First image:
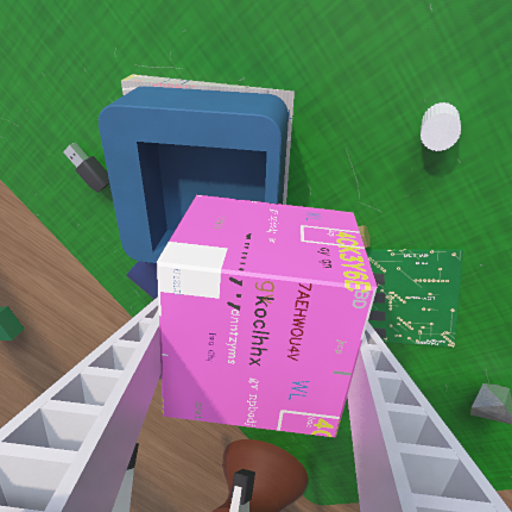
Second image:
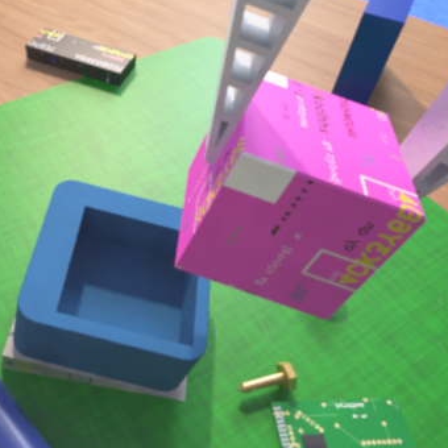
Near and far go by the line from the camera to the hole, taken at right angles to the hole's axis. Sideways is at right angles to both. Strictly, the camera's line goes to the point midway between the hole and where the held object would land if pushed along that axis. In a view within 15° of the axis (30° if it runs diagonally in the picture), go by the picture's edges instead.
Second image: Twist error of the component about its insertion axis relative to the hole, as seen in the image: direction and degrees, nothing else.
clockwise 3°
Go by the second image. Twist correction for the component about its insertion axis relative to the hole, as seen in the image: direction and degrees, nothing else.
counterclockwise 3°
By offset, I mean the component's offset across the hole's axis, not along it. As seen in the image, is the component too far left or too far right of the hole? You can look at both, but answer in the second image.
Too far right
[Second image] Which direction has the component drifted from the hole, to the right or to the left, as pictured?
It has drifted to the right.
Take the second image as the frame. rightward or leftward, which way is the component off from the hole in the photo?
rightward
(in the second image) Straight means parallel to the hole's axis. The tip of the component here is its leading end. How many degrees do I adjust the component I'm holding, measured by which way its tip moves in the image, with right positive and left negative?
2°
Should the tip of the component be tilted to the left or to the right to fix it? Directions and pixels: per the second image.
The tip should be tilted to the right.
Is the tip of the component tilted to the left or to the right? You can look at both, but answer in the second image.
The tip is tilted to the left.
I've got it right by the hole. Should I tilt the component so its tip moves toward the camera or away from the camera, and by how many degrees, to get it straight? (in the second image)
Tip away from the camera, 7°
